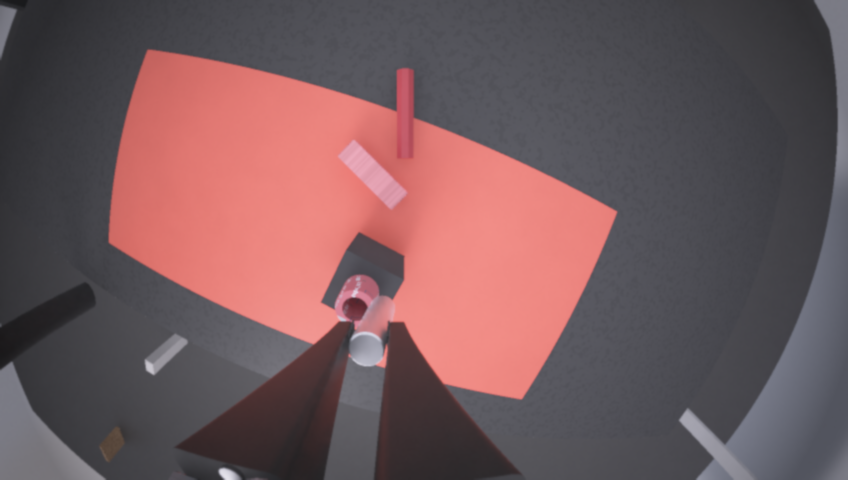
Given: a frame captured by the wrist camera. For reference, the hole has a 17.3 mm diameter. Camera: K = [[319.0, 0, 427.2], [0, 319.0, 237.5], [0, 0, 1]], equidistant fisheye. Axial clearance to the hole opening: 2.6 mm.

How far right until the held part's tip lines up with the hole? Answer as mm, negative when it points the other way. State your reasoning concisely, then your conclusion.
Tip at (382, 307), hole at (355, 309)
Gap along the axis ≈ 2.6 mm
Pushed straight in, it lands at (383, 305)
Its miss has a component of 26.3 px right
Scale that way ≈ 1.57 px/mm
Offset = 26.3 / 1.57 = 16.8 mm
=> -16.8
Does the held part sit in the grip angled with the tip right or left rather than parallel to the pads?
right
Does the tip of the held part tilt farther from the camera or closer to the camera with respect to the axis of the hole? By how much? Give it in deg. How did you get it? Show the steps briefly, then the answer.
If it were straight, the held part would be seen about 25° from end-on
It's seen about 16° from end-on
Its back end leans 25 - 16 = 9° closer to the camera, so its tip points farther from the camera
=> farther, 9°
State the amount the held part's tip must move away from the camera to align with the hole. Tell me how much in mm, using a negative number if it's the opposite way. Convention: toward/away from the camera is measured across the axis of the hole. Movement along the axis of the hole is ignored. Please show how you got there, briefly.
Tip at (382, 307), hole at (355, 309)
Gap along the axis ≈ 2.6 mm
Pushed straight in, it lands at (383, 305)
Its miss has a component of 10.5 px closer to the camera
Scale that way ≈ 1.4 px/mm
Offset = 10.5 / 1.4 = 7.5 mm
=> 7.5
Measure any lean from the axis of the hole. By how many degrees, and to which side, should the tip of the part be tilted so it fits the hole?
4° to the left
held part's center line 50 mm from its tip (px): (372, 334)
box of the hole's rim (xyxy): [341, 297, 368, 321]
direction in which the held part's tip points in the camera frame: [-0.04, -0.04, 1.00]
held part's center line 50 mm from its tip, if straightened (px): (376, 350)
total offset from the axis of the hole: 18.3 mm
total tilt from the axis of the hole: 10°
